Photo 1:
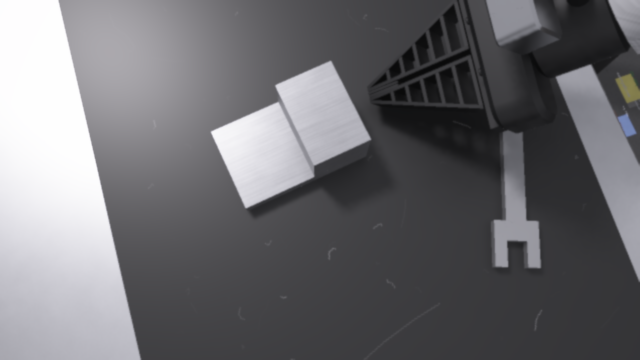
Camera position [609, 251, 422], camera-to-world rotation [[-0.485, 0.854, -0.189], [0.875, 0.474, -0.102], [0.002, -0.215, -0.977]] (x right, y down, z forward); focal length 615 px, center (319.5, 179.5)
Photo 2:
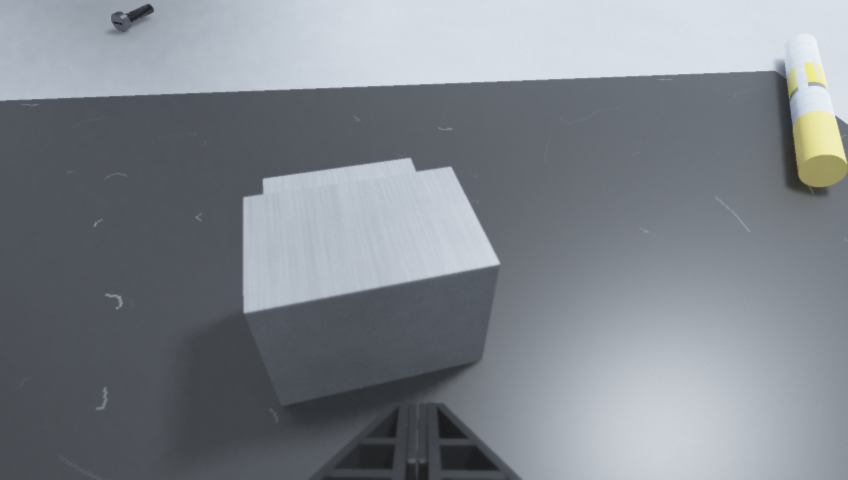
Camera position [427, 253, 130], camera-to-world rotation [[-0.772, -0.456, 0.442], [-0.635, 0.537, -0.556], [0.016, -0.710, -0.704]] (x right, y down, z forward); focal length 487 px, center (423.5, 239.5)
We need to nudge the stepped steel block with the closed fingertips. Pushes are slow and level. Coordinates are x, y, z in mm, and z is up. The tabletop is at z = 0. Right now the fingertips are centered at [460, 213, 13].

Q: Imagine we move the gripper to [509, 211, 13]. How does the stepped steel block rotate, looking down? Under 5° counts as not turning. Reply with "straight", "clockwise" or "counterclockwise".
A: clockwise
